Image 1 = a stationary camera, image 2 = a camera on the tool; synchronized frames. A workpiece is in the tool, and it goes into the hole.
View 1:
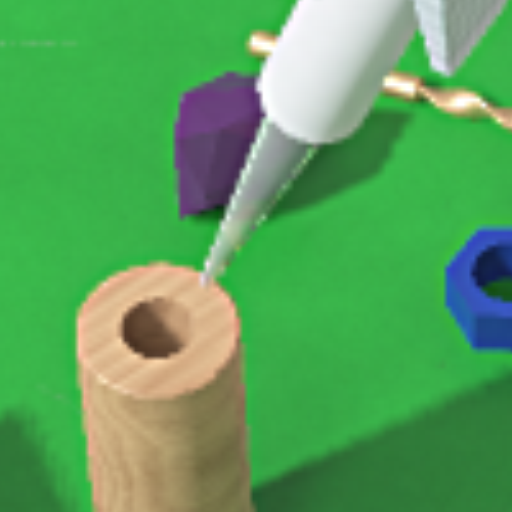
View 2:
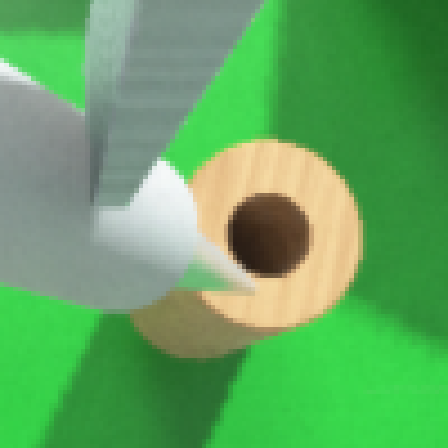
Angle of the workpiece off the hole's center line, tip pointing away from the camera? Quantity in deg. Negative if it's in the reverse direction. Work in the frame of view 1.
14
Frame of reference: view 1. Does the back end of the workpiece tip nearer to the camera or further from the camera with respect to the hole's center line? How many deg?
nearer, 14°
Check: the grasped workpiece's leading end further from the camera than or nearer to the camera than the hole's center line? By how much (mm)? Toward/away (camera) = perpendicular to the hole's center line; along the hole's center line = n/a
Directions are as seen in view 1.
further, 2.7 mm
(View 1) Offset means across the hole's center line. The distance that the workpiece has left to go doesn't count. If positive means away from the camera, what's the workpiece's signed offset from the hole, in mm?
+2.7 mm
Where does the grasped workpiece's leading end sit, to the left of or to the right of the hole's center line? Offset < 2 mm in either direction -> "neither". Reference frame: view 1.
right
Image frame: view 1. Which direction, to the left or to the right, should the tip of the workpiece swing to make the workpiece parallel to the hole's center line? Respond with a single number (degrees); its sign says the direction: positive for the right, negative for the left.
15
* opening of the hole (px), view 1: [157, 328]
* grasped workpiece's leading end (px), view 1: [205, 283]
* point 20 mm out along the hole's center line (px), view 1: [149, 229]
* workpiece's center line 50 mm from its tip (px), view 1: [304, 108]
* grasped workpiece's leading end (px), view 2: [250, 288]
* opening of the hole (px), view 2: [269, 235]
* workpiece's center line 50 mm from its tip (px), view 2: [130, 235]
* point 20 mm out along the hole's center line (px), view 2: [303, 211]
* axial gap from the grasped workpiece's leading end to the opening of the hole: 4.9 mm
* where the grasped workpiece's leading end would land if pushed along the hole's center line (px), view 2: [243, 292]
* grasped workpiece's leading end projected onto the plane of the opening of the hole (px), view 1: [207, 307]
